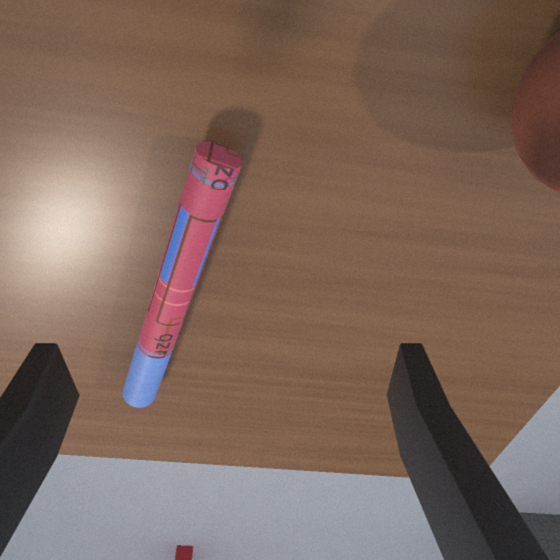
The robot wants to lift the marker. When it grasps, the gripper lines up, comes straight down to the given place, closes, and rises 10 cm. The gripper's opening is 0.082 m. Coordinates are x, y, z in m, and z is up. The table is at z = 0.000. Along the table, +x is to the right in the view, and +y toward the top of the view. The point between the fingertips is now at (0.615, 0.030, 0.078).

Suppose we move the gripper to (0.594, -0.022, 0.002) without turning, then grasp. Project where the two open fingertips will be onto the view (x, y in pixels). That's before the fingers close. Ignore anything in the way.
(109, 308) and (294, 308)

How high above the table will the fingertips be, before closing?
0.002 m

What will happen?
It's held firmly, and lifts cleanly.

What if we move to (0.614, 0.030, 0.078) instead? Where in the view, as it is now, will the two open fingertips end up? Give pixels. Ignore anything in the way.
(67, 371) and (390, 370)
